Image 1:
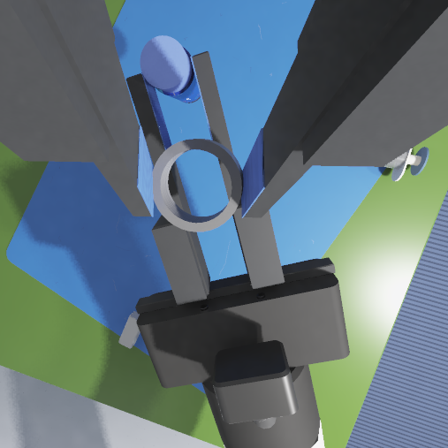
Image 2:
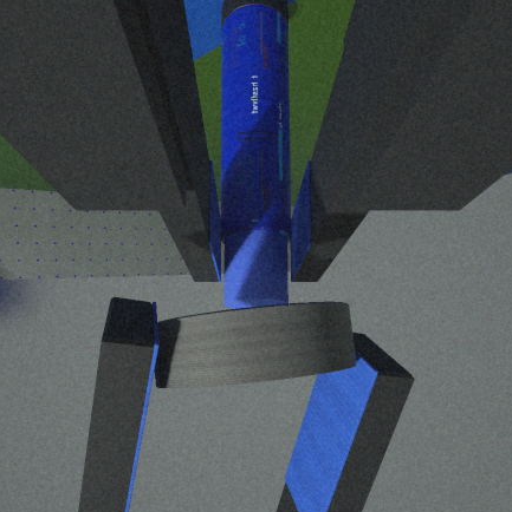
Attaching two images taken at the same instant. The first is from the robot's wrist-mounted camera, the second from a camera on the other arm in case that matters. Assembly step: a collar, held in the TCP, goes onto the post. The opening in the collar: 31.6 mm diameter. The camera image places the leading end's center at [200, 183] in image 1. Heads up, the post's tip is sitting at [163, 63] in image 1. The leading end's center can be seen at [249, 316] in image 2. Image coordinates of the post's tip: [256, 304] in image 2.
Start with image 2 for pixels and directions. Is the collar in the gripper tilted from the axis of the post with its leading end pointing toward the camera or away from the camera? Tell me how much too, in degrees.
4.7° toward

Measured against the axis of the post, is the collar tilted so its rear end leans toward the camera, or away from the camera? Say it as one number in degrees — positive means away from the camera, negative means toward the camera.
4.7
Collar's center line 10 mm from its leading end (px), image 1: [196, 186]
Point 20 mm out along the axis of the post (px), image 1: [154, 55]
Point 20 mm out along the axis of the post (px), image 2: [256, 364]
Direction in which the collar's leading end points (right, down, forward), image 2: [-0.11, -0.99, 0.07]
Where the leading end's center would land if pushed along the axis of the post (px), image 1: [202, 178]
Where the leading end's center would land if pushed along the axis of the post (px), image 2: [249, 257]

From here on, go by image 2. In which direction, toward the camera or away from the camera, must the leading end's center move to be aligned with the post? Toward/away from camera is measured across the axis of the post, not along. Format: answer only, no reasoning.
Away
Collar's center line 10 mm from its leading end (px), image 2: [254, 364]

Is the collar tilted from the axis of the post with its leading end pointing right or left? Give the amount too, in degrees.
6.1° left

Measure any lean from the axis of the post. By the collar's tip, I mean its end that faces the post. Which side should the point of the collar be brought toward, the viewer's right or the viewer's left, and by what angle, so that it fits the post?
The viewer's right, 6.1°
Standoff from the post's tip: 12.4 mm

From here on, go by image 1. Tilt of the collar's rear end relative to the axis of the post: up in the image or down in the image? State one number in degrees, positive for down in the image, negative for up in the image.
-2.7

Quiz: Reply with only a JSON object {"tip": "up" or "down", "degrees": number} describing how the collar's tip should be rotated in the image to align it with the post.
{"tip": "up", "degrees": 2.7}
